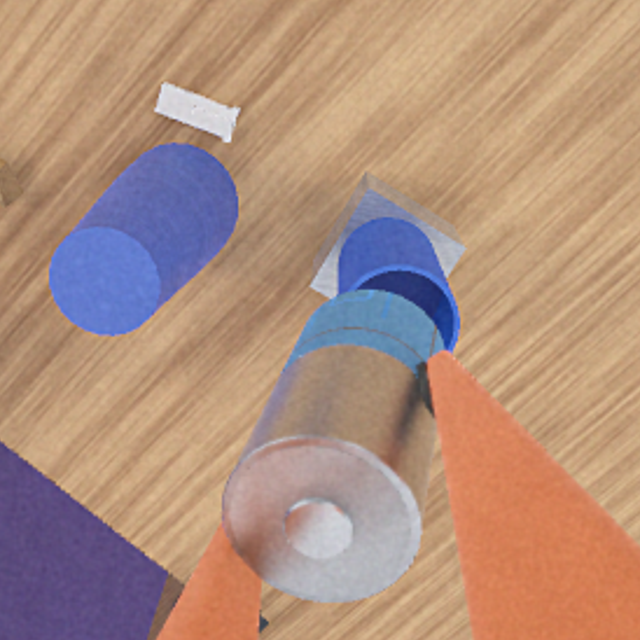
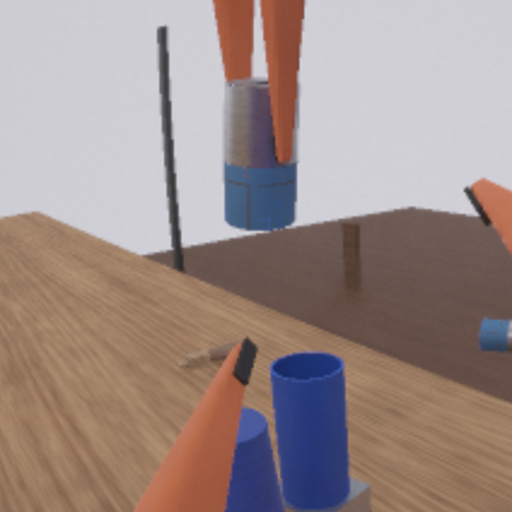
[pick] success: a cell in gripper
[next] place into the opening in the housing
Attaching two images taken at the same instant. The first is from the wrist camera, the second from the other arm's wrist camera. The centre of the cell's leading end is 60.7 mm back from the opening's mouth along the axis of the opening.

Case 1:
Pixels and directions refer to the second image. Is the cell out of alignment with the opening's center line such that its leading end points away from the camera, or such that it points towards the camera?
Away
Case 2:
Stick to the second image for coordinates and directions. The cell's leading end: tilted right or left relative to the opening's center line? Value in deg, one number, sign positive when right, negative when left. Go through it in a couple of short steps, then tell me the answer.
Leading end at [260, 219]
50 mm back along its center line: [262, 82]
If it were straight, that would be at [252, 81]
The difference has a component of 10.5 px right
At about 2.88 px/mm, that's 10.5 / 2.88 = 3.6 mm
Its rear end leans asin(3.6 / 50) = 4° that way, so its leading end points left
Final answer: -4
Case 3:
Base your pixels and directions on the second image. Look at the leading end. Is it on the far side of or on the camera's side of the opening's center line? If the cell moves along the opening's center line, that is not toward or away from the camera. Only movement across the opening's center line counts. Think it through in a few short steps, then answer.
The second image: leading end at [260, 219], opening at [306, 365]
The first image: leading end at [371, 359], opening at [397, 326]
Let g be the gap along the axis, d the offset away from the second image's camera, and s the offset to the right in the second image
s ≈ -13.8 mm
In the second image it looks 53.8 mm out along the axis: 0.92 g + 0.39 d + 0.01 s = 53.8
In the first image it looks -5.5 mm across the axis (right is positive): 1.0 d + 0.03 s = -5.5
Solving: g = 60.8 mm, d = -5.1 mm
Final answer: Camera's side
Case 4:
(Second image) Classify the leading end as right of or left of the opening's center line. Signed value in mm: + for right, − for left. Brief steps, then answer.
Leading end at [260, 219], opening at [306, 365]
Gap along the axis ≈ 60.7 mm
Pushed straight in, it lands at [272, 373]
Its miss has a component of 35.1 px left
Scale that way ≈ 2.54 px/mm
Offset = 35.1 / 2.54 = 13.8 mm
Final answer: -13.8
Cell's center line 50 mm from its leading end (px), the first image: [319, 525]
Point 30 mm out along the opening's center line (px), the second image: [302, 293]
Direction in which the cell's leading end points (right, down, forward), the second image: [-0.06, 0.90, 0.42]
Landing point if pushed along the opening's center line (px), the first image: [364, 275]
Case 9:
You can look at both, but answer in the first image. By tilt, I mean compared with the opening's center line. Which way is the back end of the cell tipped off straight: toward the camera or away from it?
The back end is tipped away from the camera.
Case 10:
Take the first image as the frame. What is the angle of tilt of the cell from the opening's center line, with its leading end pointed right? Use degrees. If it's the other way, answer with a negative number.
10
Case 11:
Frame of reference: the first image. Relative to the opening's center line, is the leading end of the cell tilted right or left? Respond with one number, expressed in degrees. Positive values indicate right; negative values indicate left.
10
